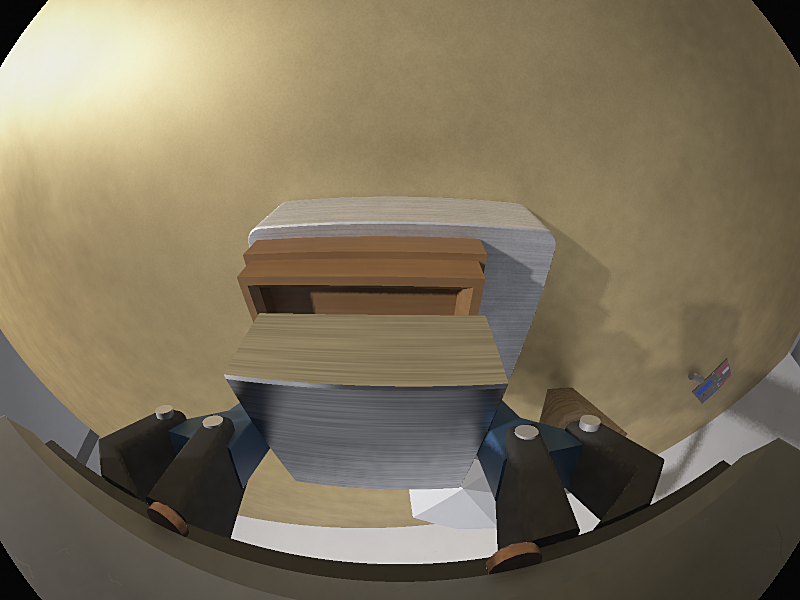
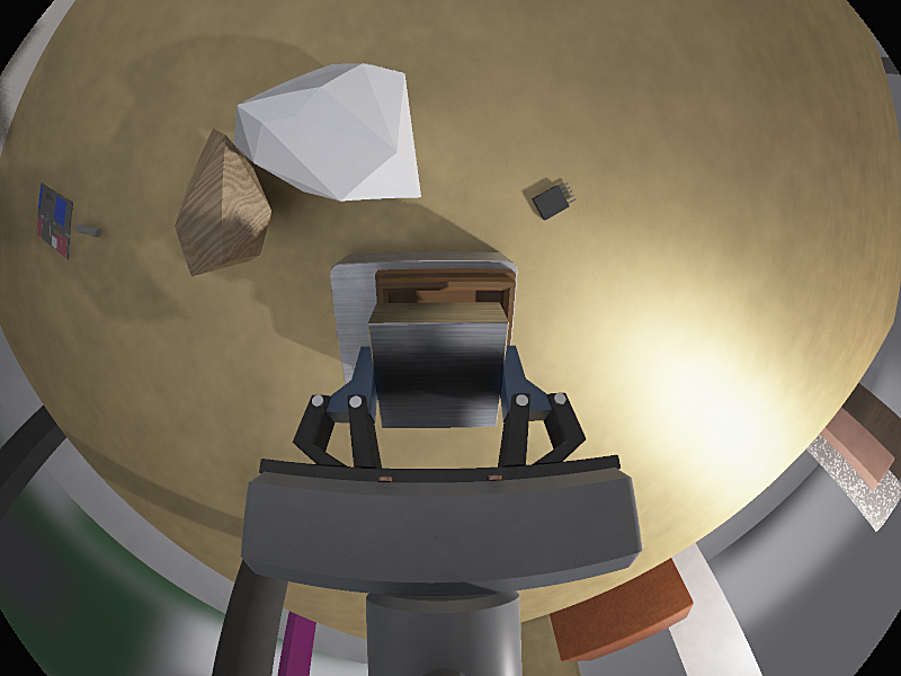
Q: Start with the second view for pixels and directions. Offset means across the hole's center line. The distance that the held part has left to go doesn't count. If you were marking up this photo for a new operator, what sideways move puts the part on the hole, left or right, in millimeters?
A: Right, 4.3 mm
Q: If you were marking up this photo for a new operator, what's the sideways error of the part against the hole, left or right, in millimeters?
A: Left, 4.3 mm
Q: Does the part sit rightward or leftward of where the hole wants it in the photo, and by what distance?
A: Leftward, 4.3 mm
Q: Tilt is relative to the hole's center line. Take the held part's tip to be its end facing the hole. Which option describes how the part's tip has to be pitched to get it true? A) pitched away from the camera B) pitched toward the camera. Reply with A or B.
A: A
